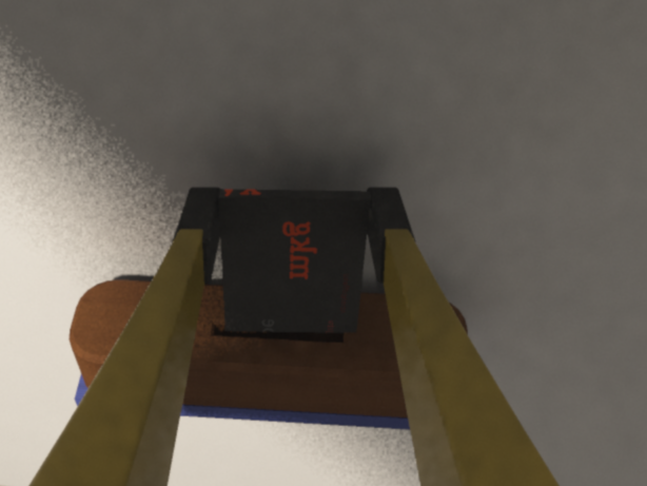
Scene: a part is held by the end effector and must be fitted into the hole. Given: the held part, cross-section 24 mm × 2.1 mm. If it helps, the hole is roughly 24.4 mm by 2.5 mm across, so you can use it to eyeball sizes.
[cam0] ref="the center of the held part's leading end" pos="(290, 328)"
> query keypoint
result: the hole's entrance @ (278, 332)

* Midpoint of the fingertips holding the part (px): (293, 206)
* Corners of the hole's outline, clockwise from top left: (214, 323), (344, 330), (343, 341), (212, 334)
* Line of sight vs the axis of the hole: 33°
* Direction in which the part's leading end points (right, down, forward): [-0.02, 0.75, 0.66]
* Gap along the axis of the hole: 2.5 mm
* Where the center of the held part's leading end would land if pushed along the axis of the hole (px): (290, 335)
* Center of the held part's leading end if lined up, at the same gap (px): (278, 324)
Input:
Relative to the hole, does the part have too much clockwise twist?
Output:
No.
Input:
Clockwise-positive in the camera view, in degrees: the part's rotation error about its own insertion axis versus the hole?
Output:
-4°
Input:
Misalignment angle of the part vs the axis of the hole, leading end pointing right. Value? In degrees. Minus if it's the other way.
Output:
-1
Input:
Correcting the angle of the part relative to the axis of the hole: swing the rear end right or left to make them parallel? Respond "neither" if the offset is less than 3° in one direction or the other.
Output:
neither
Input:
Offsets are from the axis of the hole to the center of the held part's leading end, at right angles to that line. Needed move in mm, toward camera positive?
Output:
-0.8 mm
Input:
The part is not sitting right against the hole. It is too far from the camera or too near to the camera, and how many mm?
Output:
Too near to the camera, by 0.8 mm.
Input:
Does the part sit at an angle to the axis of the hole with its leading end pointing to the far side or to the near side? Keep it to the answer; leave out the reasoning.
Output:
Near side
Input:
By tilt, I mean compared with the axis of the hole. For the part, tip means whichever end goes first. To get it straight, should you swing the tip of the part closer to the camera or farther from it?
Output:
farther
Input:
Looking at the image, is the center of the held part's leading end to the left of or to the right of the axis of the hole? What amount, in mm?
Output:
Right, 2.3 mm
